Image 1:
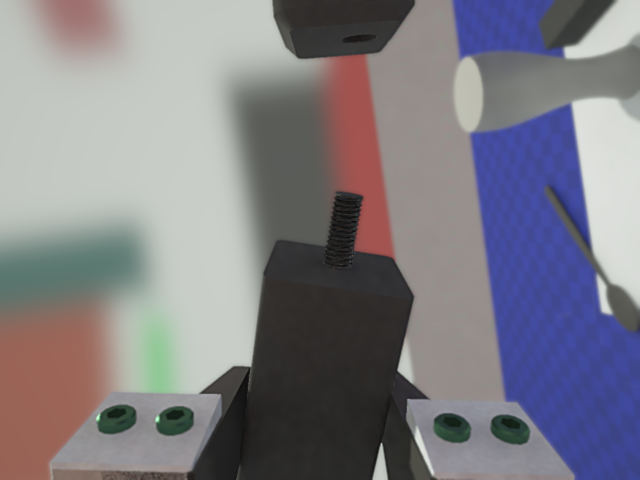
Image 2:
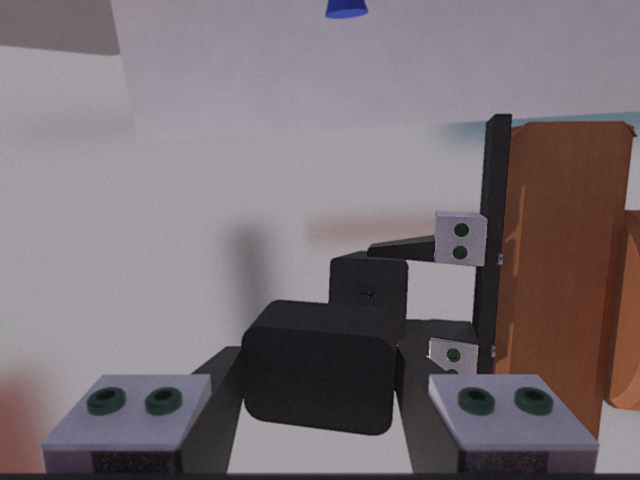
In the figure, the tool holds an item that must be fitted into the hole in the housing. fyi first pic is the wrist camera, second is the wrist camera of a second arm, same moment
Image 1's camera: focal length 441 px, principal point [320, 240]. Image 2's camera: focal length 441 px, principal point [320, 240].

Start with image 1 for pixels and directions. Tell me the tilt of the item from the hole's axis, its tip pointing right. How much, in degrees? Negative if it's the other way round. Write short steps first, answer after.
Tip at [349, 193]
50 mm back along its center line: [310, 419]
If it were straight, that would be at [363, 424]
The difference has a component of 53.1 px left
At about 4.6 px/mm, that's 53.1 / 4.6 = 11.5 mm
Its rear end leans asin(11.5 / 50) = 13° that way, so its tip points right
So: +13
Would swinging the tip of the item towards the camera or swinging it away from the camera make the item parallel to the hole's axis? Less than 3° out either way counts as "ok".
ok
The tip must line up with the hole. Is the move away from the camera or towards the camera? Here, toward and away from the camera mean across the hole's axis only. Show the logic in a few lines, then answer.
Image 1: tip at [349, 193], hole at [359, 39]
Image 2: tip at [364, 304], hole at [339, 331]
Let g be the gap along the axis, d the offset away from image 1's camera, and s the offset to the right in image 1
s ≈ -3.5 mm
In image 1 it looks 26.7 mm out along the axis: 0.98 g + 0.2 d = 26.7
In image 2 it looks 4.3 mm across the axis (right is positive): -0.97 d - 0.23 s = 4.3
Solving: g = 28.0 mm, d = -3.6 mm
So: Away
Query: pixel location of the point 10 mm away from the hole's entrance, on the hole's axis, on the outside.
[362, 95]
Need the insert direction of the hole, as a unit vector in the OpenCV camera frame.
[-0.08, -0.97, -0.22]
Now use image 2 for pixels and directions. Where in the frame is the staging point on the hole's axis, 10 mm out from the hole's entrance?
[345, 315]
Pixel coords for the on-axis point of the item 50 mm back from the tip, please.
[372, 287]
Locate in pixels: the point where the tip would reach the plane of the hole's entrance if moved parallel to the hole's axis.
[352, 346]
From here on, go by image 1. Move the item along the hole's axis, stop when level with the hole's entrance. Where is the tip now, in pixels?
[339, 36]
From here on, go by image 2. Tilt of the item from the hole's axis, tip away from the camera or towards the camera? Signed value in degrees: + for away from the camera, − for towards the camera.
-13
